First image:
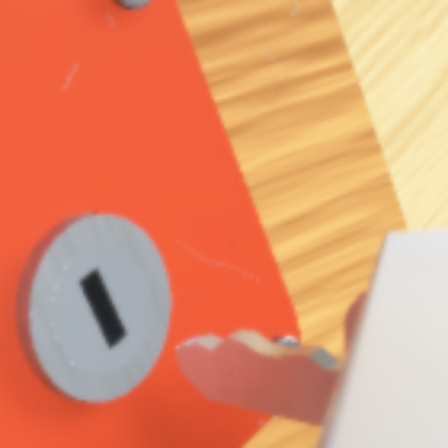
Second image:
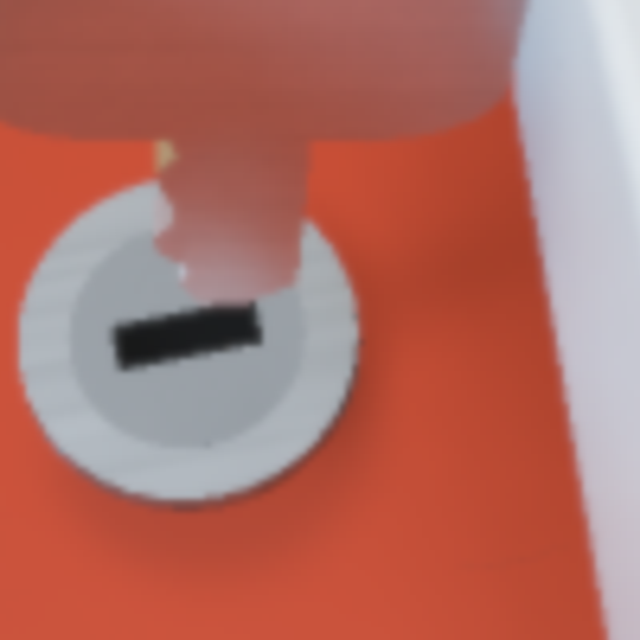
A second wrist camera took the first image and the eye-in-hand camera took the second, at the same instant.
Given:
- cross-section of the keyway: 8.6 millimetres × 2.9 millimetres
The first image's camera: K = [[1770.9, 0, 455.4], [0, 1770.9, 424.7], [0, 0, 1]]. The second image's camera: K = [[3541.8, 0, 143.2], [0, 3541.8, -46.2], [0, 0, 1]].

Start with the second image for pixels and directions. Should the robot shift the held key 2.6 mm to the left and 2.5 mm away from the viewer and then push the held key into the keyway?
No. Swing the held key's back end 6° to the left, pivoting on its tip. Twist it 10° anticlockwise, as seen from its back end. Then make that move, and guide it straight in.
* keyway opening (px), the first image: (103, 308)
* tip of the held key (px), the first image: (184, 354)
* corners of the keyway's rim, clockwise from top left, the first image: (78, 282), (96, 266), (127, 334), (109, 350)
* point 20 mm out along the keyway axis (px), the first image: (242, 325)
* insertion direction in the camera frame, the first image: [-0.80, -0.12, 0.58]
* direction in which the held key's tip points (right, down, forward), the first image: [-0.83, -0.20, 0.52]
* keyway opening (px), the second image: (187, 334)
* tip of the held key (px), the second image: (223, 285)
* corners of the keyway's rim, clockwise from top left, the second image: (110, 326), (255, 297), (264, 343), (118, 372)
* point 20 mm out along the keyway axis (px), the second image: (154, 205)
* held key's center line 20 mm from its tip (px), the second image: (231, 132)
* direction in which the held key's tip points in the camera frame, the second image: [0.00, 0.46, 0.89]
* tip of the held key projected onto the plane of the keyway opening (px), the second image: (240, 363)
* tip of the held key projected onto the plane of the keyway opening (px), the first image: (98, 342)
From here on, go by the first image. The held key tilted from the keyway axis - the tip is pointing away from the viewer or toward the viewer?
toward
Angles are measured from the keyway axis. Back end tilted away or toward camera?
away
